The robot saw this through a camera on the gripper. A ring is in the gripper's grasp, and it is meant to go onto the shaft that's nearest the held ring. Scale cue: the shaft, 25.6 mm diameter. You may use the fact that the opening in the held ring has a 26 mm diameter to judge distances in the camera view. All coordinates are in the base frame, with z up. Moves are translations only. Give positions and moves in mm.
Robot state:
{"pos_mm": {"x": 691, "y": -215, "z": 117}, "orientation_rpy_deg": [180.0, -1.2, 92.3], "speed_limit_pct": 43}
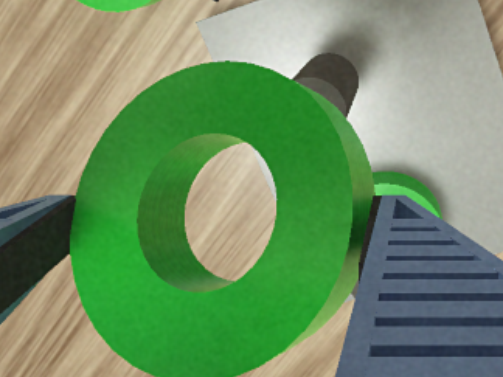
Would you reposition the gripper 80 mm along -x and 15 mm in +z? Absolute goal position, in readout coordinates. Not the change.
{"x": 611, "y": -215, "z": 132}

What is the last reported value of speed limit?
43%
